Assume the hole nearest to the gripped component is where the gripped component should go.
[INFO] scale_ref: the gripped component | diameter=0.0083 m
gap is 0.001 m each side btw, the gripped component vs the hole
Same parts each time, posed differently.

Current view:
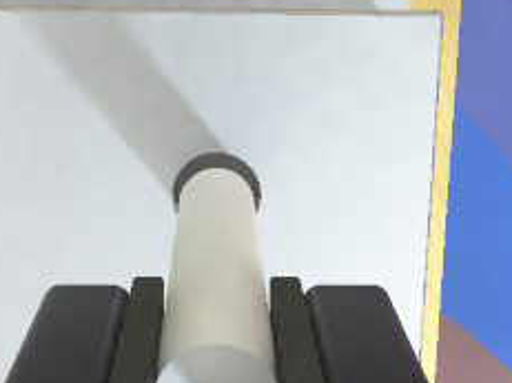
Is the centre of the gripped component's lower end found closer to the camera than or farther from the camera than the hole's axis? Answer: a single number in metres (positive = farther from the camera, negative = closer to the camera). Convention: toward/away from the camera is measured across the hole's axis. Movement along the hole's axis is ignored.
0.000

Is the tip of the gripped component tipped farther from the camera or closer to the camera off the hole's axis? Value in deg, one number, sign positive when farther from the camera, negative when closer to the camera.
0

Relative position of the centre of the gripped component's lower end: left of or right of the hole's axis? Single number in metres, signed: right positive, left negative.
0.000

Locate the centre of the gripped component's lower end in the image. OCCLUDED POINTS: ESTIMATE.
[216, 204]

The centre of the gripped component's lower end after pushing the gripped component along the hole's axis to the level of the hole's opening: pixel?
[216, 195]

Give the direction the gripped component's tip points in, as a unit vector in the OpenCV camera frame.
[0.00, -0.22, 0.98]

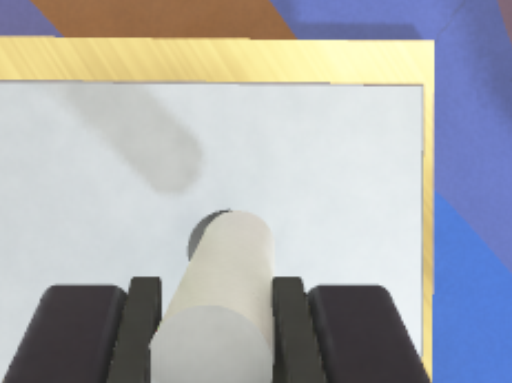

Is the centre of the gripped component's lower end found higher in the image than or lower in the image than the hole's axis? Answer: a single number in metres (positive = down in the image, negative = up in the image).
-0.002

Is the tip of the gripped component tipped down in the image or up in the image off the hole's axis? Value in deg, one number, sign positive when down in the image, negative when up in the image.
-3

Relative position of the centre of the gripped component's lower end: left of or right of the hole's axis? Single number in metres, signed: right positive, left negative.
0.000

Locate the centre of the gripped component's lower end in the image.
[238, 247]

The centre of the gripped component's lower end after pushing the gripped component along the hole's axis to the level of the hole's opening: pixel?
[231, 234]

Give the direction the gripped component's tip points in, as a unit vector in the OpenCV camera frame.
[0.07, -0.05, 1.00]

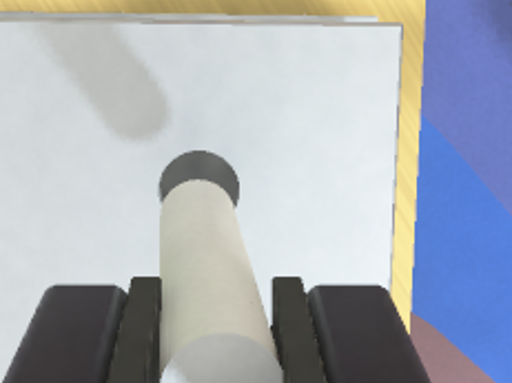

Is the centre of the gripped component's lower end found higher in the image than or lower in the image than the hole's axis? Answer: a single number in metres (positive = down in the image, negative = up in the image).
0.000

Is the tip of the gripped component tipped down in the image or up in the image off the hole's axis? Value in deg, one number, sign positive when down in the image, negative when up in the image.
0

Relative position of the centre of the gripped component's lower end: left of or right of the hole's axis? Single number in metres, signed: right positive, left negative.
0.000

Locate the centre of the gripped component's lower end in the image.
[197, 216]

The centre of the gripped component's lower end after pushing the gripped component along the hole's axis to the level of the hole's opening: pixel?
[199, 188]

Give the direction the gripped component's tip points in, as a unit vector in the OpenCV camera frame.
[-0.06, -0.17, 0.98]

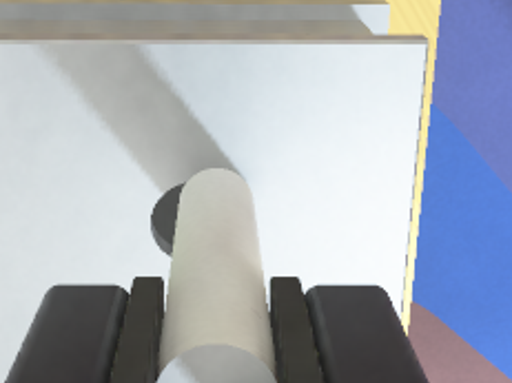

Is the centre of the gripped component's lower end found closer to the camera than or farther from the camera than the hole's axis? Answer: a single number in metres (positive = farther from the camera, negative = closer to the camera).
-0.002

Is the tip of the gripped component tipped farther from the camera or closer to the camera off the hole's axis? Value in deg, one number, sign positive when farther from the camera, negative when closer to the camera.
8

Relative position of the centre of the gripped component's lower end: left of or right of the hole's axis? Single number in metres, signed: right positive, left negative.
0.003

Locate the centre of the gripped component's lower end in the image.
[216, 204]

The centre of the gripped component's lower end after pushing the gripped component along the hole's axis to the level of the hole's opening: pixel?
[216, 201]

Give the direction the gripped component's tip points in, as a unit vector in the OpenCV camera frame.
[0.00, -0.22, 0.98]

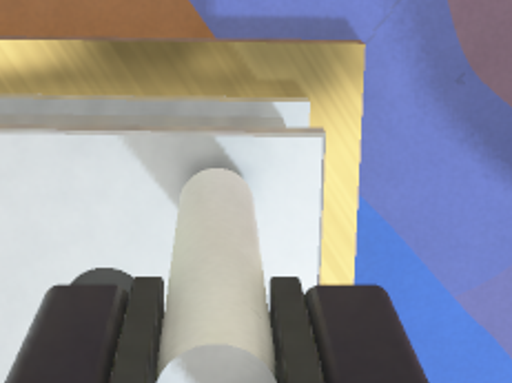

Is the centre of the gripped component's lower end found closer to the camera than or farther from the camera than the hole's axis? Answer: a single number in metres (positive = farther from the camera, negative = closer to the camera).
-0.015

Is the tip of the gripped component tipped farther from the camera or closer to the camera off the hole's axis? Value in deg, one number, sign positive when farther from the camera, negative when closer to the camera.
0

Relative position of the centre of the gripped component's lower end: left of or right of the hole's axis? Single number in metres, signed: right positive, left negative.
0.010

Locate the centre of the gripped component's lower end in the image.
[216, 204]

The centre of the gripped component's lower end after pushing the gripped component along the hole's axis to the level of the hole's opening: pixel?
[216, 199]

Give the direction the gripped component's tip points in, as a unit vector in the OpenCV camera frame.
[0.00, -0.22, 0.98]

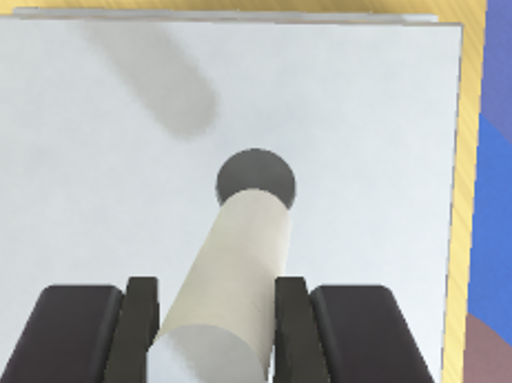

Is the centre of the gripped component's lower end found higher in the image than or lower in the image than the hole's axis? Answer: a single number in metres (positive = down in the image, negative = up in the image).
0.001

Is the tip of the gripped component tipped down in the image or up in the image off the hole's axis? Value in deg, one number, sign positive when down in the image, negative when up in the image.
2

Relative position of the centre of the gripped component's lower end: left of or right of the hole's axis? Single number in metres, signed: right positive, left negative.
0.000

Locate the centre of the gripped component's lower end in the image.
[253, 225]

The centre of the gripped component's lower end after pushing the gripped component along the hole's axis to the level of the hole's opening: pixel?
[256, 194]

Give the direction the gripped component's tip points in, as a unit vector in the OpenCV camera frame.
[0.12, -0.13, 0.98]

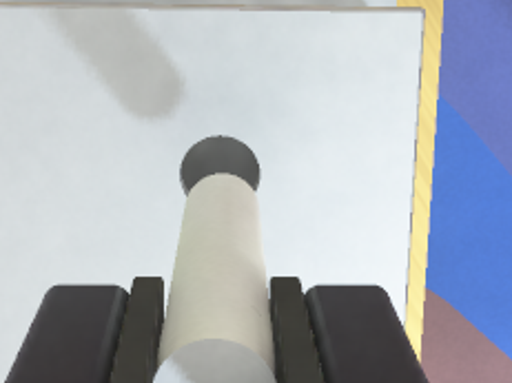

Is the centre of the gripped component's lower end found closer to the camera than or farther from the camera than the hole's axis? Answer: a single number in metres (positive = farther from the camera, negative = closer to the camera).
0.000

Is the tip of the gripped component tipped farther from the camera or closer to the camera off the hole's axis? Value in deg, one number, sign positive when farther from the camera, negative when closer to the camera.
1

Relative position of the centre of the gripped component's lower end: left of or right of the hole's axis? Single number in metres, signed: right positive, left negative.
0.000

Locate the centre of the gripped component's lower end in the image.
[222, 209]

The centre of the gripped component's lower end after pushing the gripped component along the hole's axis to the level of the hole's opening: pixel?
[221, 175]

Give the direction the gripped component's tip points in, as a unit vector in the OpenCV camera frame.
[0.02, -0.19, 0.98]
